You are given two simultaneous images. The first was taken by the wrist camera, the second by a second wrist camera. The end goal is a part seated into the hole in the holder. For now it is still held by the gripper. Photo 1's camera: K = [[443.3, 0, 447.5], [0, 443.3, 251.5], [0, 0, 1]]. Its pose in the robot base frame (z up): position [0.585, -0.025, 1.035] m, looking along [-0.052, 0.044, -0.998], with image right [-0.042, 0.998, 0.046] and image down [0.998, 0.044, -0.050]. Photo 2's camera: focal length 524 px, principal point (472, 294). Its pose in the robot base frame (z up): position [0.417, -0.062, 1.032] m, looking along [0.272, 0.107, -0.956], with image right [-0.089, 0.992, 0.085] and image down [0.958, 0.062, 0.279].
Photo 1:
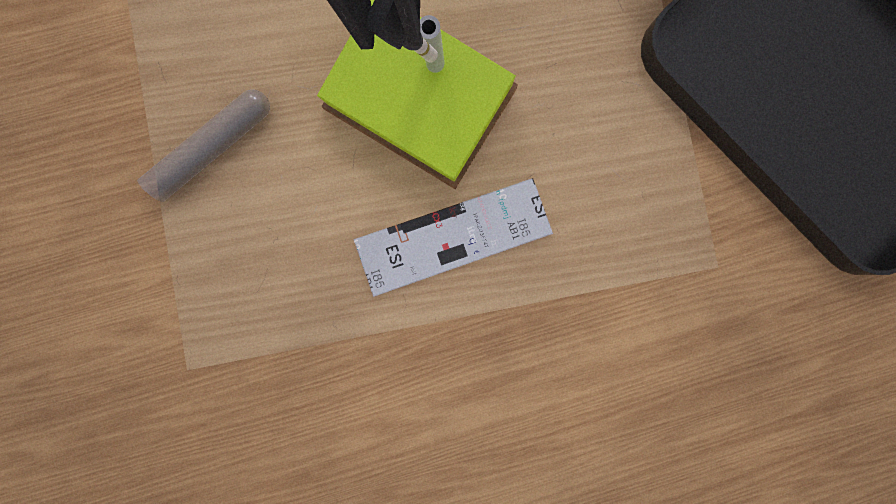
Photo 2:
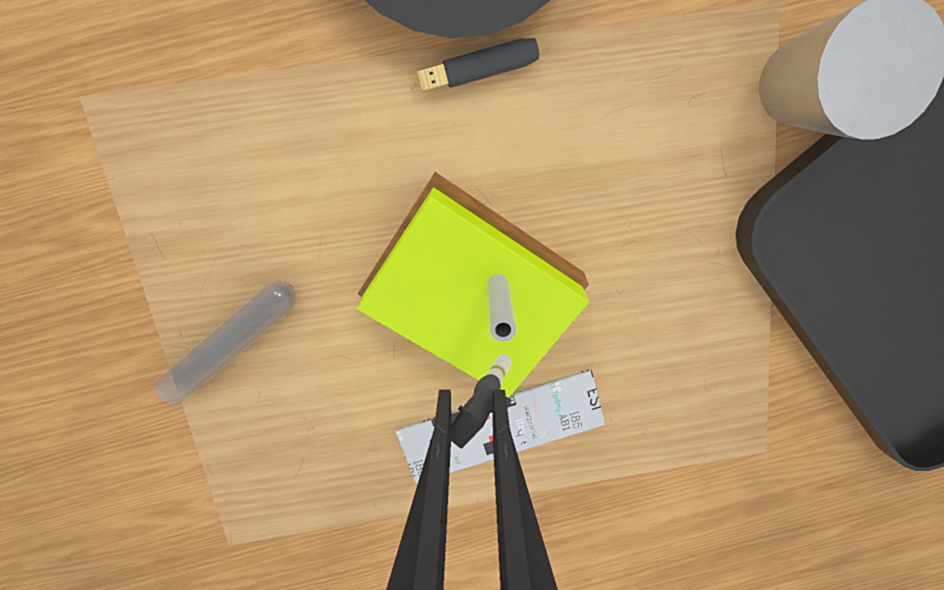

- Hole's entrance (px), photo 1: (428, 27)
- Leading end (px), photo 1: (431, 55)
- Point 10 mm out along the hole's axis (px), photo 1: (426, 16)
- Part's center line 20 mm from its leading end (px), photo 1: (411, 38)
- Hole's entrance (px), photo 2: (503, 329)
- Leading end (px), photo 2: (504, 360)
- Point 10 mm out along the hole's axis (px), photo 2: (504, 343)
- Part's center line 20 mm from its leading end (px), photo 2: (488, 387)
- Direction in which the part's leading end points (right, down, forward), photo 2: [0.32, -0.36, 0.87]
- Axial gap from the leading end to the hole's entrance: 0.1 cm
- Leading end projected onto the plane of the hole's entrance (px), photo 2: (504, 358)
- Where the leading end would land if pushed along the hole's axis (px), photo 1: (432, 56)
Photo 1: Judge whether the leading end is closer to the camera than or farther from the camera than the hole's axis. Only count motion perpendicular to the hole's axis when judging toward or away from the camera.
Closer
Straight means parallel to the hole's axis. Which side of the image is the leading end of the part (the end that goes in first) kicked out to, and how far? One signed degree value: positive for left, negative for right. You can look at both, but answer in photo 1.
-19°
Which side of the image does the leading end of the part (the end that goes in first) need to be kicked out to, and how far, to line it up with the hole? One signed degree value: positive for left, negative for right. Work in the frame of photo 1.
19°
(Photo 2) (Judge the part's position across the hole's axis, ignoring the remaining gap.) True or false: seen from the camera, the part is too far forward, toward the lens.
False
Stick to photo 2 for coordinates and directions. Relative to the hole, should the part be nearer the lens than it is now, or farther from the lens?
Nearer
